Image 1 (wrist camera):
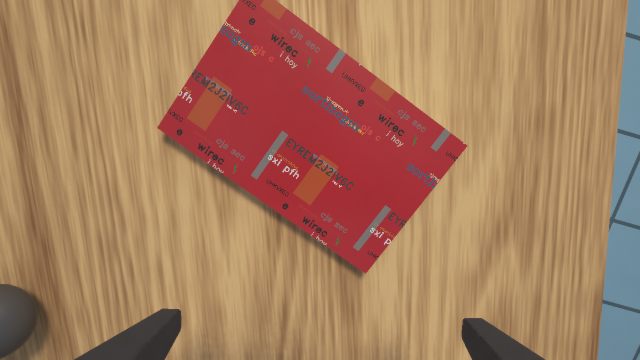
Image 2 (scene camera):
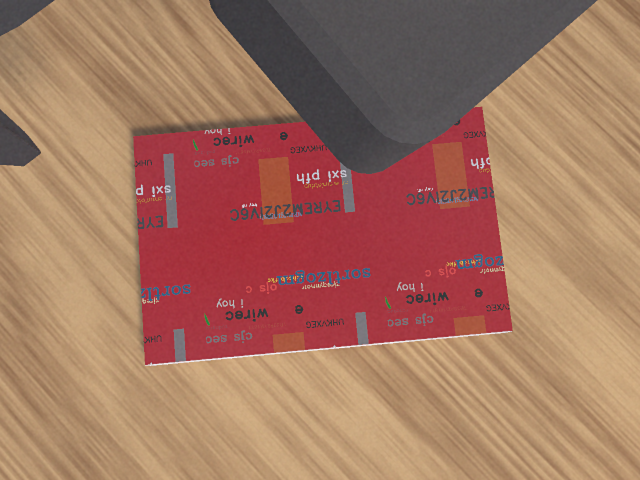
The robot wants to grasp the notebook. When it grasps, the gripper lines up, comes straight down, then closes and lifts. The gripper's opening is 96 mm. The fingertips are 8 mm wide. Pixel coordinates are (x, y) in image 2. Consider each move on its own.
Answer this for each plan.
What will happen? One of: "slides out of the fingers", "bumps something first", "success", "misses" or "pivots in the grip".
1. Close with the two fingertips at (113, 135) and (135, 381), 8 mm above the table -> misses
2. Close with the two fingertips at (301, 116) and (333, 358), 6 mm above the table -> success
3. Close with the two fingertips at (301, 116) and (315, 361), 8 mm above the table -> success
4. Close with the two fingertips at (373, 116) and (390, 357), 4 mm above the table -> success
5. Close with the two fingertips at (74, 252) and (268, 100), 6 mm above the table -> slides out of the fingers
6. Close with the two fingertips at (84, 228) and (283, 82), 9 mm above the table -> slides out of the fingers
